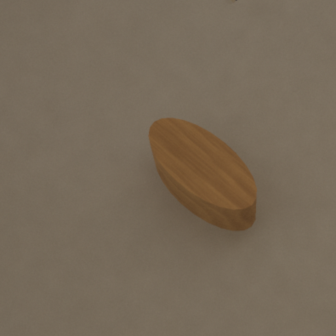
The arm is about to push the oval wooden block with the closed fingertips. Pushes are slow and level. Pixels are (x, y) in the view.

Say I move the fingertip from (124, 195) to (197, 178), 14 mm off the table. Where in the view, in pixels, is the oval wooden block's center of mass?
(202, 173)

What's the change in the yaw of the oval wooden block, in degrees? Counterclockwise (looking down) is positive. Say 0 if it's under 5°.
0
